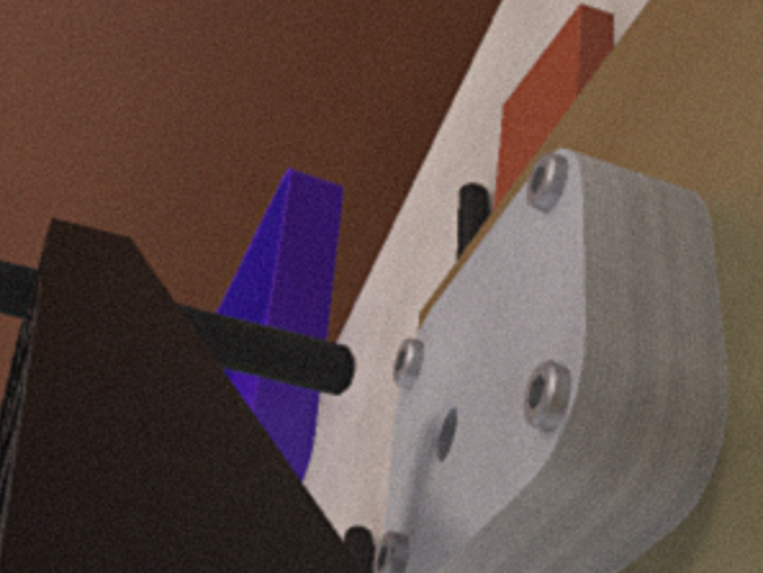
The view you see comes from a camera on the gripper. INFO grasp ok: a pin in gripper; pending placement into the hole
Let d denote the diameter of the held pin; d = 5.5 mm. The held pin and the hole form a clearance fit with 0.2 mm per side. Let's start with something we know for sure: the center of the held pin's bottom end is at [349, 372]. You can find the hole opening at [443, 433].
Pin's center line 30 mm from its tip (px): [83, 307]
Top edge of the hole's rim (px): [451, 405]
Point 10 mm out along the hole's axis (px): [351, 401]
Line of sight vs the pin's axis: 71 degrees
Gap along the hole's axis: 0.0097 m
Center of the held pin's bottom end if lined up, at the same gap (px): [354, 402]
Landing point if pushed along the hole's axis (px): [434, 401]

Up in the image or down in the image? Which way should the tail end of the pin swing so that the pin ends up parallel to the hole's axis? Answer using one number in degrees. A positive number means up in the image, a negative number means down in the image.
5

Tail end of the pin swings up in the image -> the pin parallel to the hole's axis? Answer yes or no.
Yes

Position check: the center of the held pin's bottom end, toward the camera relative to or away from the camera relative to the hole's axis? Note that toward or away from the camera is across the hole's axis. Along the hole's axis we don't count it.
Away

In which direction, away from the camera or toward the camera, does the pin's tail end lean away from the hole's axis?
Toward
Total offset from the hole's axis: 0.0065 m
